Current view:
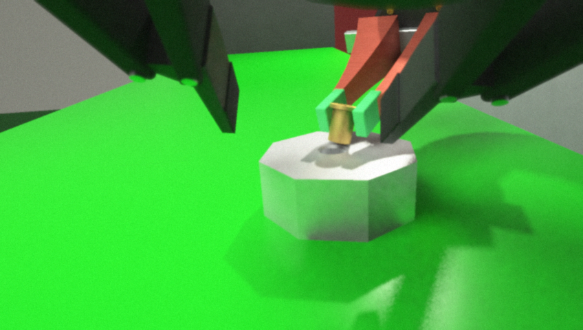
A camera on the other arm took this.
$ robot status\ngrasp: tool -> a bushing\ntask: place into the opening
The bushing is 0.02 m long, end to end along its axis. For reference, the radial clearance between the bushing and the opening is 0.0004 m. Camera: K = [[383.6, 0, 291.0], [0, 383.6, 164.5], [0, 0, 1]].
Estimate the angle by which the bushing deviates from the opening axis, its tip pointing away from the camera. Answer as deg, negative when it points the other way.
-9
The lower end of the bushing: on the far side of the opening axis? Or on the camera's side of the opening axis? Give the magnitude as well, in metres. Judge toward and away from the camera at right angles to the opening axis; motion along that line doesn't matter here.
Far side, 0.0069 m
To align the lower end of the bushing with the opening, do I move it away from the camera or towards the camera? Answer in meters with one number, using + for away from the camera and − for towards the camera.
-0.0069
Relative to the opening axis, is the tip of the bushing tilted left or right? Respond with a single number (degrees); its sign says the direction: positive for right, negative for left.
-12
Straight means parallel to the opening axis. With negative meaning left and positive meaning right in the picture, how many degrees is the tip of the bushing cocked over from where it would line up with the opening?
-12°
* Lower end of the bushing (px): (339, 141)
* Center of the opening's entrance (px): (332, 149)
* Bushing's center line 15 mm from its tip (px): (344, 114)
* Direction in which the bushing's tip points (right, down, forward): [-0.16, 0.96, 0.22]
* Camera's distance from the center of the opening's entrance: 20.4 cm
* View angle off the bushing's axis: 82 deg
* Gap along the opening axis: 0.0022 m
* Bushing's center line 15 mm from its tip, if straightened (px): (338, 114)
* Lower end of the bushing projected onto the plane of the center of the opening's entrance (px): (339, 145)
